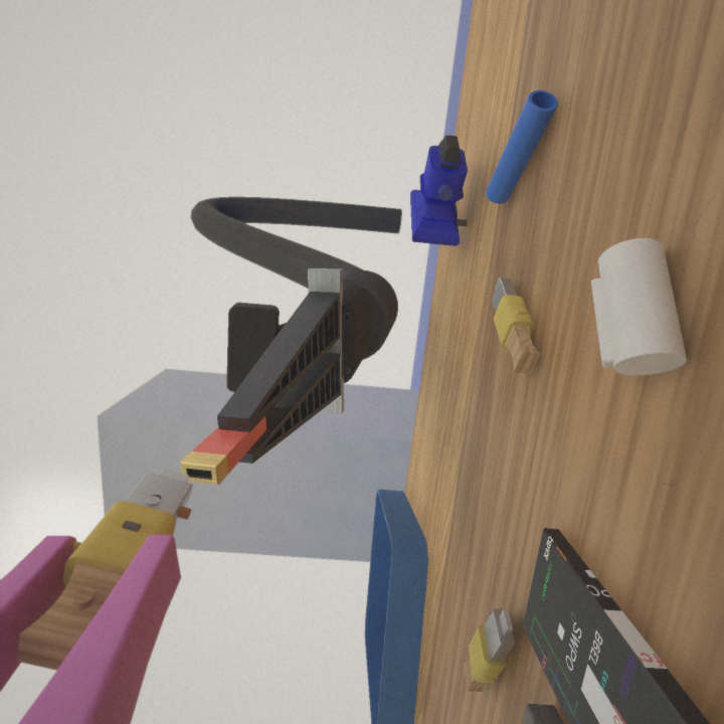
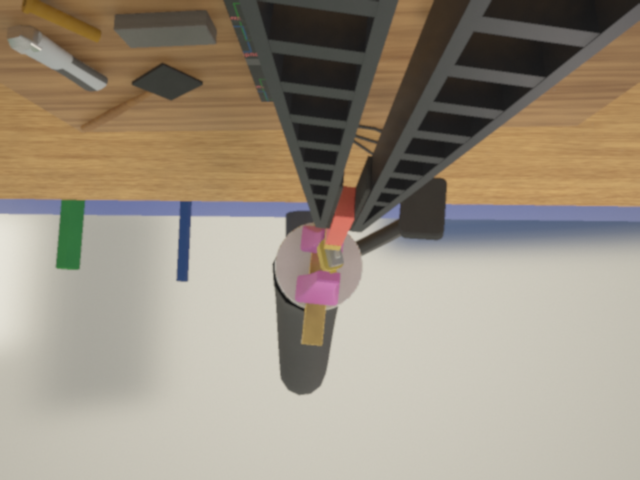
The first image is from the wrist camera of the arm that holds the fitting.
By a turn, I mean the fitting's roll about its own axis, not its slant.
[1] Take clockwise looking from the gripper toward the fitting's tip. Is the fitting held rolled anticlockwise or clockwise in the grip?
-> clockwise
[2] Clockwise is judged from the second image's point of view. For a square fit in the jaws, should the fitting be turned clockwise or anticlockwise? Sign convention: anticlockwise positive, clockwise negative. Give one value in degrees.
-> -19
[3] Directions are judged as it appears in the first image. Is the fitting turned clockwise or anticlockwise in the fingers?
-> clockwise
